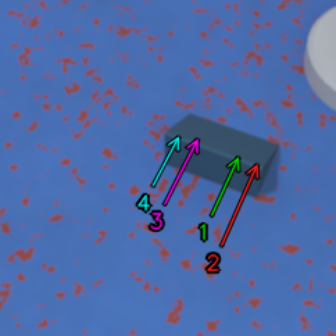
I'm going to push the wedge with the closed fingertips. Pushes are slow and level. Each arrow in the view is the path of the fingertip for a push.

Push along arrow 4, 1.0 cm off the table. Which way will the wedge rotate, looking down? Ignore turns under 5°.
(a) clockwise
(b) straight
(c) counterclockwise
a
